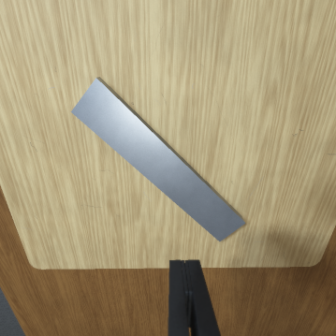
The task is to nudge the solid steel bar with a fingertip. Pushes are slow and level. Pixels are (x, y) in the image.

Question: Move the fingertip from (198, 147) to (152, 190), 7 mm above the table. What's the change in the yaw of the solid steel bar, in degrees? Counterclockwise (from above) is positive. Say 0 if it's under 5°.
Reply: -30
